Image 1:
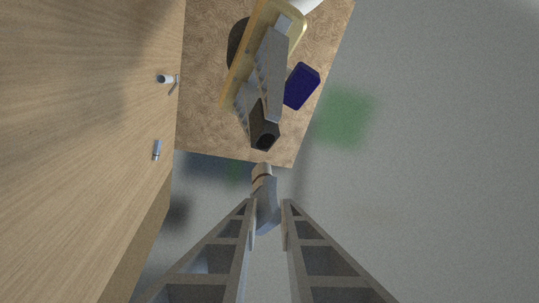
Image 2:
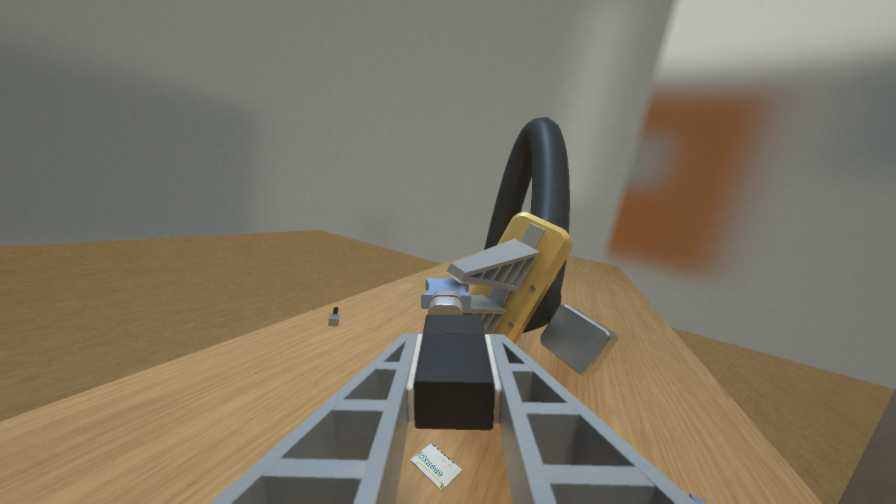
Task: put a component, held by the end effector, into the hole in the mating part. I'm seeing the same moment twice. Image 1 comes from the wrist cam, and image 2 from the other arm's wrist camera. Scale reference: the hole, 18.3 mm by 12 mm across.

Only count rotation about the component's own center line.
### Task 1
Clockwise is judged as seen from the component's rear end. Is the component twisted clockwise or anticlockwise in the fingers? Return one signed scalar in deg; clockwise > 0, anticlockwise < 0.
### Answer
27.7
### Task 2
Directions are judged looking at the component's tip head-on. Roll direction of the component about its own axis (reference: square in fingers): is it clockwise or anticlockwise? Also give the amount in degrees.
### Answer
anticlockwise, 27.7°
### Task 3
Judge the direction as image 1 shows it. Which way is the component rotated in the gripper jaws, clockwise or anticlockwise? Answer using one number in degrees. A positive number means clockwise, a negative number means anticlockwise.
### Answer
27.7
